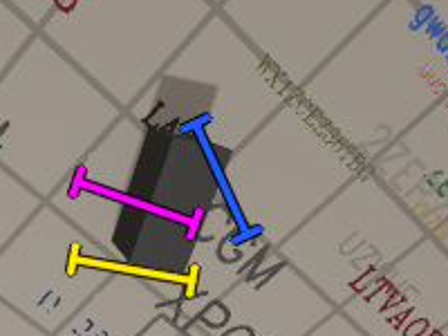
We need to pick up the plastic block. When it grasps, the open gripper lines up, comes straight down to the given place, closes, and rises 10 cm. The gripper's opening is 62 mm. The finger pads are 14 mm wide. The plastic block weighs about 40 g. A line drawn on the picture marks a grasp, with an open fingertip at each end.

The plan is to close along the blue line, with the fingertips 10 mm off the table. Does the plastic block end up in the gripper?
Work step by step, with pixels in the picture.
Open fingertips: (195, 123) and (246, 234)
Way in: clear.
The fingers overlap it by 20 mm from their tips.
They meet a corner or a slope.
That's too steep for friction to hold.
Answer: No
